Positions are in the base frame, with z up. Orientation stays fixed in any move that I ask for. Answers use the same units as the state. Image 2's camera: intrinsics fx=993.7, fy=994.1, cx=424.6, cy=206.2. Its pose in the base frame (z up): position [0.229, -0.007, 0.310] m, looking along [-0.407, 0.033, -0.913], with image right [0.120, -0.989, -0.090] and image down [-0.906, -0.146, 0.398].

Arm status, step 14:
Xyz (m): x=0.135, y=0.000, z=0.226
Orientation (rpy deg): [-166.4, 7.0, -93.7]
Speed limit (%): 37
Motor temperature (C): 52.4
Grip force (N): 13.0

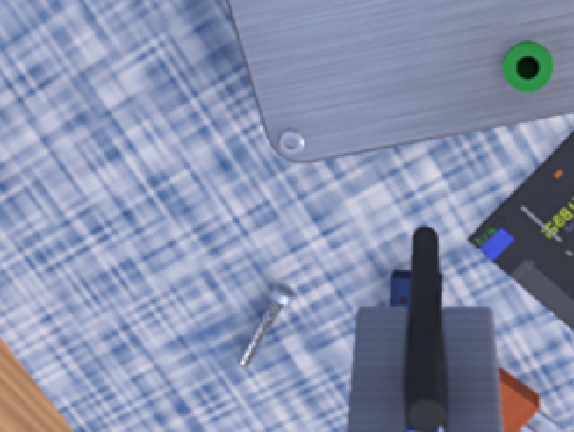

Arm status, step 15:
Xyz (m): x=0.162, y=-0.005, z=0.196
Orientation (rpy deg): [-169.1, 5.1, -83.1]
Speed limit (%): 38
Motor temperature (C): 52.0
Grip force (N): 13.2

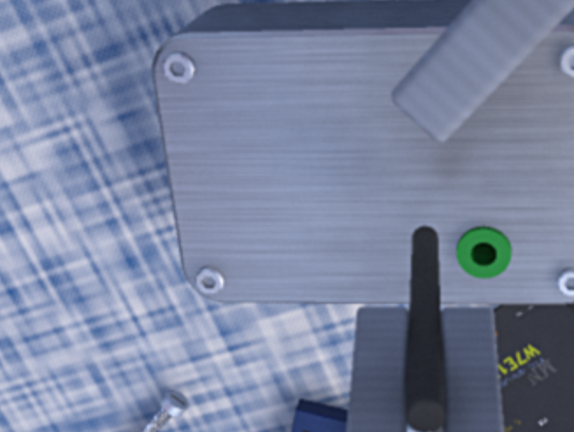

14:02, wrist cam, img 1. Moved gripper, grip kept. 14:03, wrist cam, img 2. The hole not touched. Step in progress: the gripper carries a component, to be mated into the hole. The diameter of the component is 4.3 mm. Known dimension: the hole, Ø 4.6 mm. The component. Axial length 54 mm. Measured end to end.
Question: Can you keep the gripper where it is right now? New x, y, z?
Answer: x=0.162, y=-0.005, z=0.196
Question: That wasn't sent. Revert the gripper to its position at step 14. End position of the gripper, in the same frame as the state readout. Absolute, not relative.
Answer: x=0.135, y=0.000, z=0.226
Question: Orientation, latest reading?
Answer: [-169.1, 5.1, -83.1]
